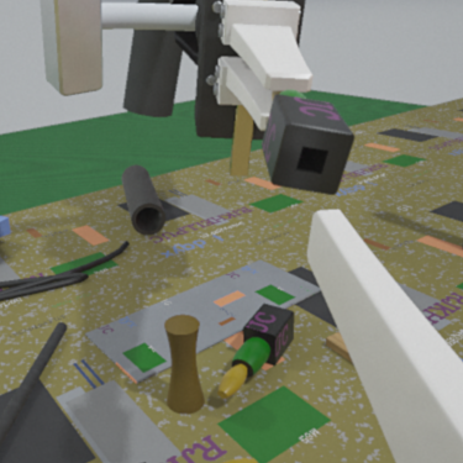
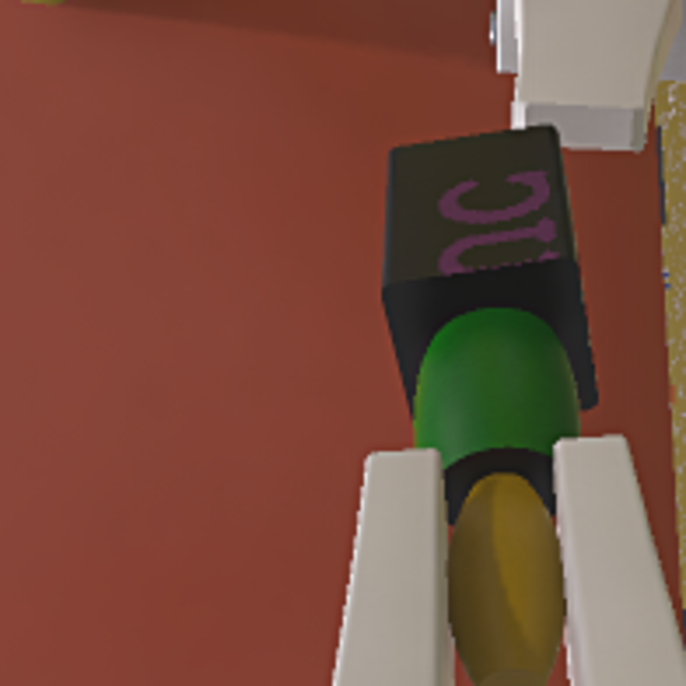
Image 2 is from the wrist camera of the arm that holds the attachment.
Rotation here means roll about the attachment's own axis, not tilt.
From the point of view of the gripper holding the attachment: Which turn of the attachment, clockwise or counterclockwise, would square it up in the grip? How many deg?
6 degrees clockwise
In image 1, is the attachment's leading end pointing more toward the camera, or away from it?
toward
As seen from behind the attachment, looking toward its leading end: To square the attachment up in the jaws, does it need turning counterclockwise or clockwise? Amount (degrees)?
6 degrees clockwise
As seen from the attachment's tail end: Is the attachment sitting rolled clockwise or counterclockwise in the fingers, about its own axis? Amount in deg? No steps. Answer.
6 degrees counterclockwise
